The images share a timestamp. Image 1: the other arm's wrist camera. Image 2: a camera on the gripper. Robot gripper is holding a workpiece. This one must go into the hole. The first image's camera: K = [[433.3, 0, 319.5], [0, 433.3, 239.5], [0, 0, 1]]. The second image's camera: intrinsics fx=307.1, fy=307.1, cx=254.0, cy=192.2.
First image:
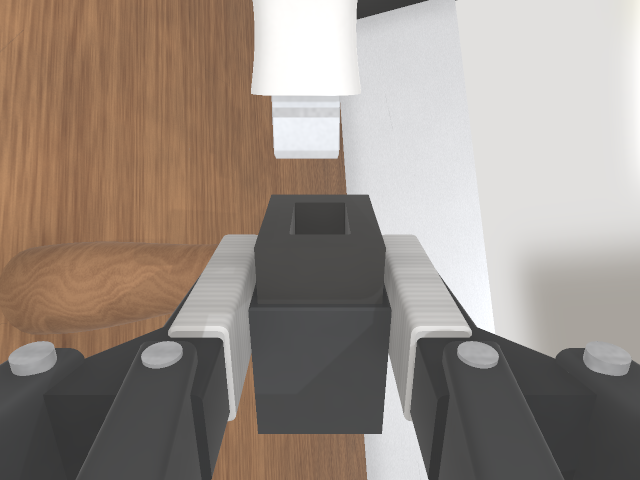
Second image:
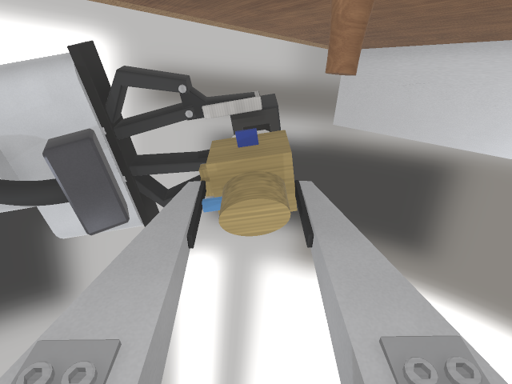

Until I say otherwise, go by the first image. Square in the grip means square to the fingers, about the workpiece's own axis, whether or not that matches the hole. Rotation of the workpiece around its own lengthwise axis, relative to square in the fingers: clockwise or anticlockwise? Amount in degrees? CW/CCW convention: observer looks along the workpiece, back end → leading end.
8.9° anticlockwise

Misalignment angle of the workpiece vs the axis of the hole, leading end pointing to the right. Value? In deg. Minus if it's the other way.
0.0
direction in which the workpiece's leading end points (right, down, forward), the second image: [-0.02, -0.53, 0.85]
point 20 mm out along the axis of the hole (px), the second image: x=257, y=146
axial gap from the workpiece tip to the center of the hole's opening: 14 mm
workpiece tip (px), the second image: x=252, y=139
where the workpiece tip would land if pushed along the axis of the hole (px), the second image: x=252, y=131
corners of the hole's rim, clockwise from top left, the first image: x=294, y=202, x=345, y=202, x=350, y=234, x=289, y=234
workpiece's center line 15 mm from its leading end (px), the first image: x=306, y=56
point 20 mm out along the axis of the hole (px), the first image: x=319, y=111

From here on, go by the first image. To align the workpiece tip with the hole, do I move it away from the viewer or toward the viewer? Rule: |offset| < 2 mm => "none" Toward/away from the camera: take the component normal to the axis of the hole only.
away

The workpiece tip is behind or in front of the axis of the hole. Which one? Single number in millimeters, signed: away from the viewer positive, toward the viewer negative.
-3
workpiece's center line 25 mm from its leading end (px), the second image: x=252, y=158

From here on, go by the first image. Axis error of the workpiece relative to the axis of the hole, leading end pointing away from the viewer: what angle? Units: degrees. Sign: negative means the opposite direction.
-0.1
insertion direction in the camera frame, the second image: [-0.01, -0.53, 0.85]
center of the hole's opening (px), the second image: x=256, y=133
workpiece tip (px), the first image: x=307, y=148
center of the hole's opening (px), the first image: x=319, y=217
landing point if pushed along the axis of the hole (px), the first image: x=308, y=221
